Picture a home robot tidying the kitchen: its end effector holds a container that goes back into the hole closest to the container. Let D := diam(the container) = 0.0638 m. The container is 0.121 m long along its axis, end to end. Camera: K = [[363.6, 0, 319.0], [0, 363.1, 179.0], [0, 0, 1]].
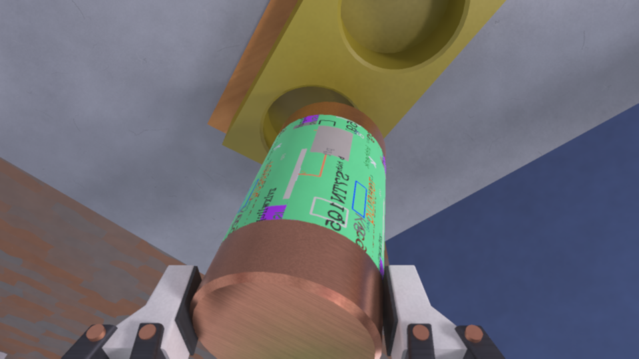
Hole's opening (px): (312, 134)
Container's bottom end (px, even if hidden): (331, 151)
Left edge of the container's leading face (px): (281, 146)
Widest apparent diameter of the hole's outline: 99 px
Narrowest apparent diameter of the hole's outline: 85 px
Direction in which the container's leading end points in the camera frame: [0.16, -0.58, 0.80]
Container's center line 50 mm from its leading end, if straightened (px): (332, 209)
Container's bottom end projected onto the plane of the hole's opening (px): (330, 124)

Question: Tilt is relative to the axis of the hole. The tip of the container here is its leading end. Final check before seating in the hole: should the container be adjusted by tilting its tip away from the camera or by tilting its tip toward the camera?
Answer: It should be adjusted by tilting its tip 3° toward the camera.

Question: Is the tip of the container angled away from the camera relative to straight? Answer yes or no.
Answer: yes

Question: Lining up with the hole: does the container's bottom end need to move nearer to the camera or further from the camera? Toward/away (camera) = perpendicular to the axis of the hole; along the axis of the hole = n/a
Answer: Further

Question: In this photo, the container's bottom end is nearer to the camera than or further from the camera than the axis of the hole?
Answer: Nearer

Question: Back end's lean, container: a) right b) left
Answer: b
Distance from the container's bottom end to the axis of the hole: 14 mm
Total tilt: 9°
